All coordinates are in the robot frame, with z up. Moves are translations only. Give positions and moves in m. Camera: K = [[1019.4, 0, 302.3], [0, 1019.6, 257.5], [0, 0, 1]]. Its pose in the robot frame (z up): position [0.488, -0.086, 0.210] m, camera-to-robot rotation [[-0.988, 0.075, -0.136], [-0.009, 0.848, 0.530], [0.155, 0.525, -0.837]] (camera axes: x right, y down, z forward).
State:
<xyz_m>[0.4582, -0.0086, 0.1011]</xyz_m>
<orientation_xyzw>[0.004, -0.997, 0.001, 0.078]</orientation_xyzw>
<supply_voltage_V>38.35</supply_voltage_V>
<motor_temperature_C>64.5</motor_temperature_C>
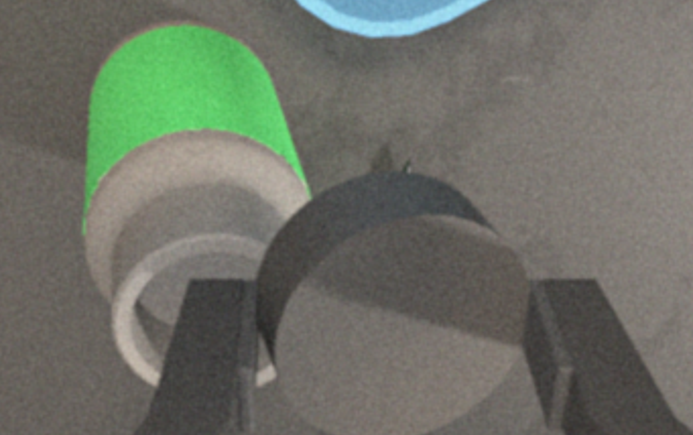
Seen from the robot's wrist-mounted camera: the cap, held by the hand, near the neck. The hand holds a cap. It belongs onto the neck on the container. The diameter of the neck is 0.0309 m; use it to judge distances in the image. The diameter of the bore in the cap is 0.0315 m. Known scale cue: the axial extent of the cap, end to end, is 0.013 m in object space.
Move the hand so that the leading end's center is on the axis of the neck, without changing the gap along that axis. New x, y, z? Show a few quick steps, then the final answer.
Now at [0.4582, -0.0086, 0.1011]
Move by [0.0218, 0.0135, 0.0000]
x: 0.4582 + 0.0218 = 0.4800
y: -0.0086 + 0.0135 = 0.0049
z: 0.1011 + 0.0000 = 0.1011
=> [0.4800, 0.0049, 0.1011]
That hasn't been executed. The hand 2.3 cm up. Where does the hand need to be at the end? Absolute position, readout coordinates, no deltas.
[0.4582, -0.0086, 0.1241]
